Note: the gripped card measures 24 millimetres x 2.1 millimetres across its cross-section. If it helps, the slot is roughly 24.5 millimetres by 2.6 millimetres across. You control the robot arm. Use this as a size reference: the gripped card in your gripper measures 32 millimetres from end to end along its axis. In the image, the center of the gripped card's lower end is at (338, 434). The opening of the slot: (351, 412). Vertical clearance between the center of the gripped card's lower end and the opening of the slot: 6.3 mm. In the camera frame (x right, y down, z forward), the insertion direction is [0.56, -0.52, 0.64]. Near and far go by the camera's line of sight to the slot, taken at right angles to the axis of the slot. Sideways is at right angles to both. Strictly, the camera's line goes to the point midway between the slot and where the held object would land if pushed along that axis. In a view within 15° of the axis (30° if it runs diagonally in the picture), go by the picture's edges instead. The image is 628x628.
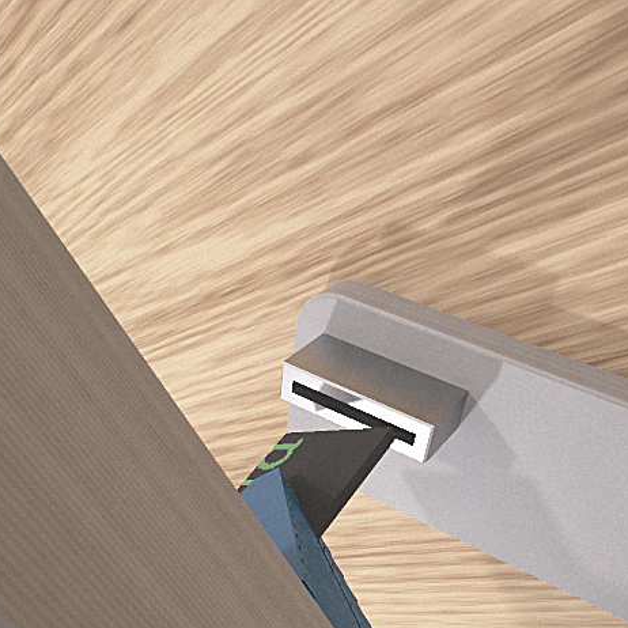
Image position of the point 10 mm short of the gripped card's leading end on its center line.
(305, 474)
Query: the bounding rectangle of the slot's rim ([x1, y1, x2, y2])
[291, 380, 416, 446]
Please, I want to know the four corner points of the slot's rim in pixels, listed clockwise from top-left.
(292, 380), (416, 434), (413, 446), (291, 392)
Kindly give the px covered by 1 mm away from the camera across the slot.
4.4
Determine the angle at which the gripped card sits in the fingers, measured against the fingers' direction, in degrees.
41°
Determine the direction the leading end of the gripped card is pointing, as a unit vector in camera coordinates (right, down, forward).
[0.56, -0.68, 0.47]
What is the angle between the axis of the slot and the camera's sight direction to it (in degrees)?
42°
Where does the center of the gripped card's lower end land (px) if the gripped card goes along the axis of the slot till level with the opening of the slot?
(357, 417)
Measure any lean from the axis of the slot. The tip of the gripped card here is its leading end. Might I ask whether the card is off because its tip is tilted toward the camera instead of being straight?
Yes
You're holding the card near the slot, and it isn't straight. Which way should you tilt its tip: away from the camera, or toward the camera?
away
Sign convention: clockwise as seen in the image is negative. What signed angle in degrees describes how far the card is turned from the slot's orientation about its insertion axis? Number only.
32
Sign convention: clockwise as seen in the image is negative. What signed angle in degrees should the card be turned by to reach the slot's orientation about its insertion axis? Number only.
-32
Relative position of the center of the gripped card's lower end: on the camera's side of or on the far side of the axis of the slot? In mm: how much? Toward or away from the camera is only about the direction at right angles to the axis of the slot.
camera's side, 0.4 mm
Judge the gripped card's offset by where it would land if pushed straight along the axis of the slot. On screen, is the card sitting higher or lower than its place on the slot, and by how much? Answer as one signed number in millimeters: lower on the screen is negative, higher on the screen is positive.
-1.4 mm
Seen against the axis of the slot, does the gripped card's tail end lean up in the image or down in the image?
down
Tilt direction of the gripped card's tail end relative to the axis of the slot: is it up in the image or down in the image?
down
